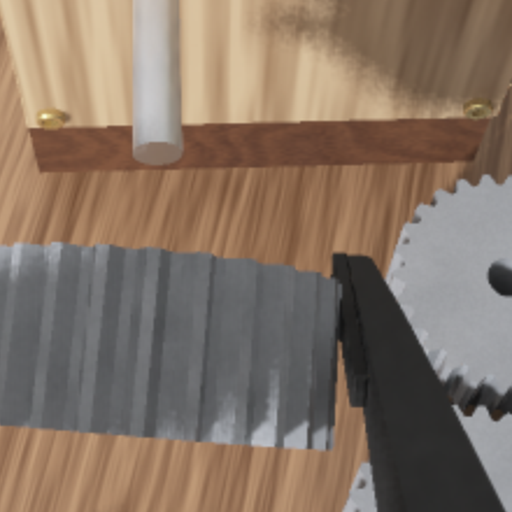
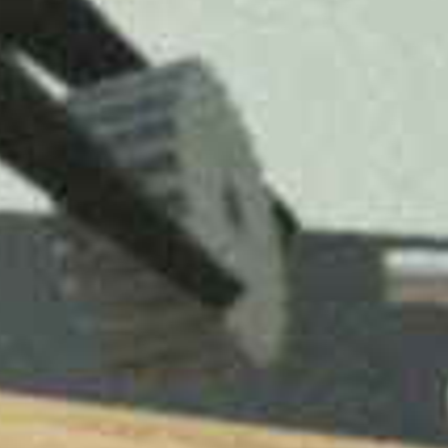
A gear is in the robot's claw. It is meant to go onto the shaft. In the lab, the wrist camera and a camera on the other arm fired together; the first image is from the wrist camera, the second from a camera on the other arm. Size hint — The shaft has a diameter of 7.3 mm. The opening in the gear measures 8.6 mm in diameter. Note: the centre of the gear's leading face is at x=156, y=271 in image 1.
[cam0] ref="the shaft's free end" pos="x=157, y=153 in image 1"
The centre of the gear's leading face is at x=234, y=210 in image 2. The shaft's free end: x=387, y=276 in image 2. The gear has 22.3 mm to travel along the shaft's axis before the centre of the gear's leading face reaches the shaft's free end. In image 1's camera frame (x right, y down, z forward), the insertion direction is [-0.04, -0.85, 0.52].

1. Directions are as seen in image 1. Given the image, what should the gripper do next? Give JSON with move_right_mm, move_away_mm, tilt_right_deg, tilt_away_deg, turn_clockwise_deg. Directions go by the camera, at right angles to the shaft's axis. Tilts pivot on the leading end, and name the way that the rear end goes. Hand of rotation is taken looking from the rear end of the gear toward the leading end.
{"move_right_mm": 0.2, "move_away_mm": 9.4, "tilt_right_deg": 6, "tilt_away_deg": -16, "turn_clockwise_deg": 0}
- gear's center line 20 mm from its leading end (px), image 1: x=141, y=431
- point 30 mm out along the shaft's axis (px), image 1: x=159, y=353
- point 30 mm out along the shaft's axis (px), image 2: x=182, y=270
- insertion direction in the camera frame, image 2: [0.95, 0.03, -0.31]
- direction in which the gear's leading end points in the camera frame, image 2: [0.86, -0.21, -0.46]
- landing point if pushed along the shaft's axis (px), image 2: x=389, y=212
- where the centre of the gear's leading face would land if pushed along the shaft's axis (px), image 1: x=155, y=121
